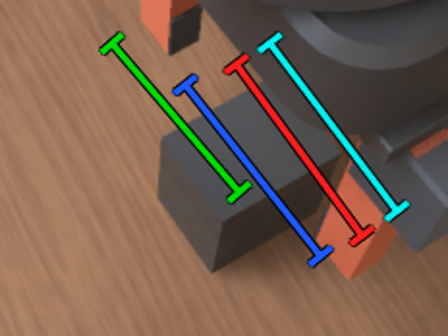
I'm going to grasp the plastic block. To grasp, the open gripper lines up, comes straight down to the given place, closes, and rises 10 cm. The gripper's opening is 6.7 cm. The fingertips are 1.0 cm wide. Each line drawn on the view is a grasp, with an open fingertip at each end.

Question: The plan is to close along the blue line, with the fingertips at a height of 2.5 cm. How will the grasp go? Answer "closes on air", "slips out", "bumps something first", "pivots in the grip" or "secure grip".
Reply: secure grip
